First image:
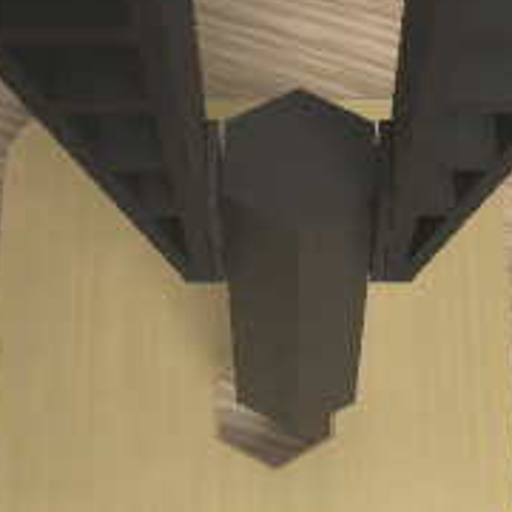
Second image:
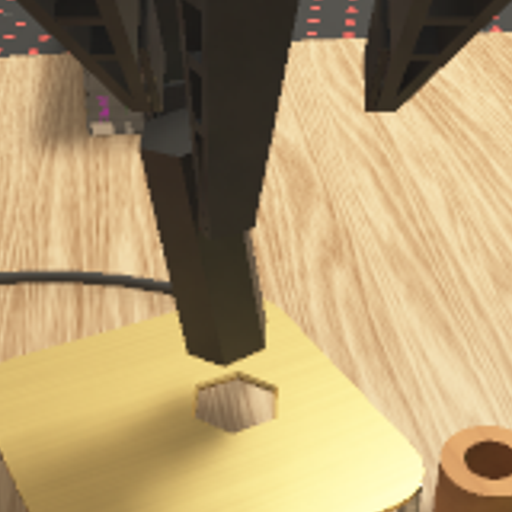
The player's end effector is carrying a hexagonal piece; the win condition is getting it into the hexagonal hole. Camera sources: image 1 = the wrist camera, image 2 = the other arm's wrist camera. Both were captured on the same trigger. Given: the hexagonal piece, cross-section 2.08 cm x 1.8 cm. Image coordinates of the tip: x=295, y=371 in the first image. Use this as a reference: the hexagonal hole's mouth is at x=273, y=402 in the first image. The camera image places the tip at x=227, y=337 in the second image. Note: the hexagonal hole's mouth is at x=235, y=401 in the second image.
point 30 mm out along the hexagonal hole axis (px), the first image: x=270, y=343
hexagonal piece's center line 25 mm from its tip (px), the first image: x=297, y=290
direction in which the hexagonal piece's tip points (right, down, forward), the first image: [-0.01, 0.49, 0.87]
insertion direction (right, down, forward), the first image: [0.00, 0.35, 0.93]
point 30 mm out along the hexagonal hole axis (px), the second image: x=233, y=300
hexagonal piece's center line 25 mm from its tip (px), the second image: x=209, y=252
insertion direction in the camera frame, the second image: [0.00, 0.90, 0.44]
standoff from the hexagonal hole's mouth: 17.1 mm
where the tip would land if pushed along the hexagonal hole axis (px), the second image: x=228, y=392
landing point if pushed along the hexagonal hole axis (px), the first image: x=296, y=402
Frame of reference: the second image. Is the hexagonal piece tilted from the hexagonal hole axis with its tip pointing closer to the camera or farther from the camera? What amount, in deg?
3 degrees farther
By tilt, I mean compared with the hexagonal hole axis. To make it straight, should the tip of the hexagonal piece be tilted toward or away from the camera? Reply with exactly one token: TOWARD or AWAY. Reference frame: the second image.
TOWARD
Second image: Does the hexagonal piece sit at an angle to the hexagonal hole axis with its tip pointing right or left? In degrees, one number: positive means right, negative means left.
8
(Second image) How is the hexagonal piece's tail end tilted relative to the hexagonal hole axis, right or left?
left
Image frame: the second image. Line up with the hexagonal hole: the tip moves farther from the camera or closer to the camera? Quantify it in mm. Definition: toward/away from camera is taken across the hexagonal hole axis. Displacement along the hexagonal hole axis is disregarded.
3.4 mm closer
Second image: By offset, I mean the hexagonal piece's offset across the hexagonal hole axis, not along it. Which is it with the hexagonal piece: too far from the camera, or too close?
Too far from the camera, 3.4 mm.
